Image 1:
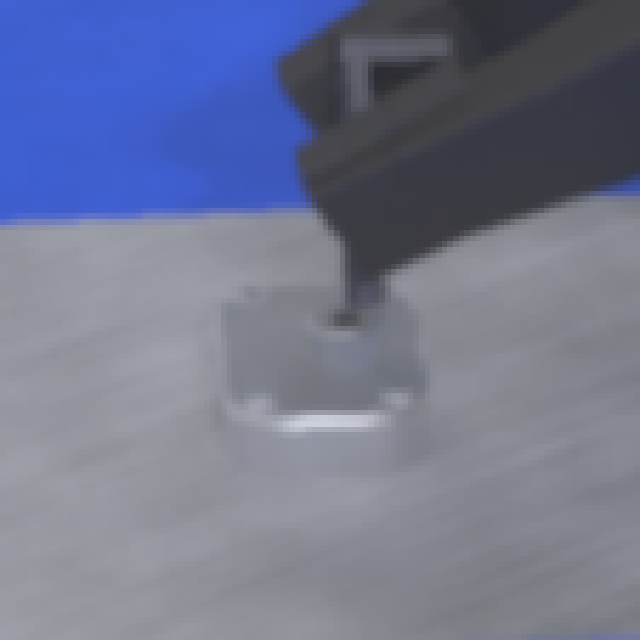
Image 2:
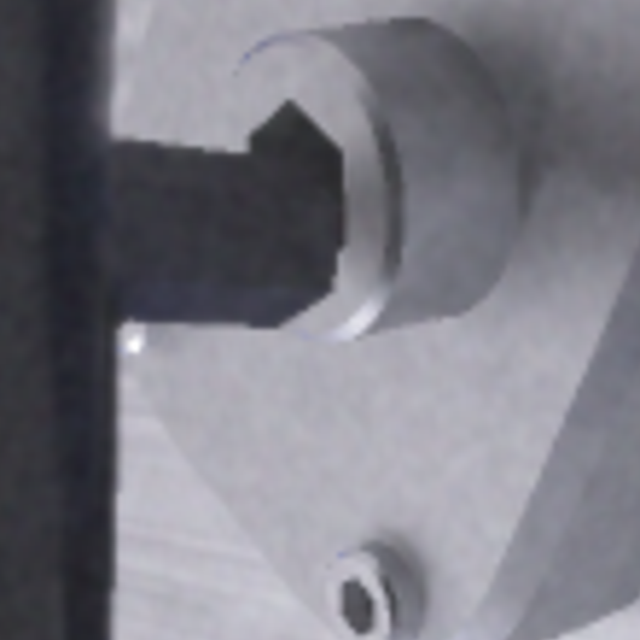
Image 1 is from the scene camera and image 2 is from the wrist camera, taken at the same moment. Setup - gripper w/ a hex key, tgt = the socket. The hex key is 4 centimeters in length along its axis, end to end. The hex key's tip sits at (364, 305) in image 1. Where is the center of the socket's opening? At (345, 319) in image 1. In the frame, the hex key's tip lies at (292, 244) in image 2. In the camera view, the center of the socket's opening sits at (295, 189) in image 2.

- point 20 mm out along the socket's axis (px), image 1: (342, 189)
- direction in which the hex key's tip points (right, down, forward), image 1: [0.03, 1.00, 0.07]
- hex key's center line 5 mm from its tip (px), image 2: (182, 234)
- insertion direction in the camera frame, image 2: [0.83, -0.14, 0.54]
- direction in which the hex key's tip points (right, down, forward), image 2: [0.73, 0.07, 0.68]
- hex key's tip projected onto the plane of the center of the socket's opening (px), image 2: (339, 235)
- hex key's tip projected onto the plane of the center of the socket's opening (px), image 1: (364, 318)
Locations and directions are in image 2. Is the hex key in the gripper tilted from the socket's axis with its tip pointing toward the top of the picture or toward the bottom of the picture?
down
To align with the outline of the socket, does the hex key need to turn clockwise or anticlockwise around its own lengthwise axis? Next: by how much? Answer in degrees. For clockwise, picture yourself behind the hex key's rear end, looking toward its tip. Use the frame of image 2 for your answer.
3 degrees clockwise
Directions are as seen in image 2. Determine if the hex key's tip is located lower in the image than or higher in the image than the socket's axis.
lower
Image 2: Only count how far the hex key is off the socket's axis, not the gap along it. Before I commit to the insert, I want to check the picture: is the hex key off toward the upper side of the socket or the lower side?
It's off toward the lower side in the picture.
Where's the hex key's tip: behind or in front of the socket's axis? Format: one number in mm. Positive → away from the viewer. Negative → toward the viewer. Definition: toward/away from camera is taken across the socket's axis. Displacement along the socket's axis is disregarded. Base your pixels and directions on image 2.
-2
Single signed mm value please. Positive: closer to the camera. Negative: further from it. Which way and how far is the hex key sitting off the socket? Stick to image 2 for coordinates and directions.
2
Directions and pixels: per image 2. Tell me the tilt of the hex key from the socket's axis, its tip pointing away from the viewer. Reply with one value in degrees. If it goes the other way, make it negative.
+11
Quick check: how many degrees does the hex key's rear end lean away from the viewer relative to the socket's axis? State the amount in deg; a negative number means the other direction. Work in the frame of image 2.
-11
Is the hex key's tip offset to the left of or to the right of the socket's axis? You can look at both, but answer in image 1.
right
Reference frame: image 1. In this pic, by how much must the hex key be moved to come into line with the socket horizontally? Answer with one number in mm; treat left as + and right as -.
+3 mm
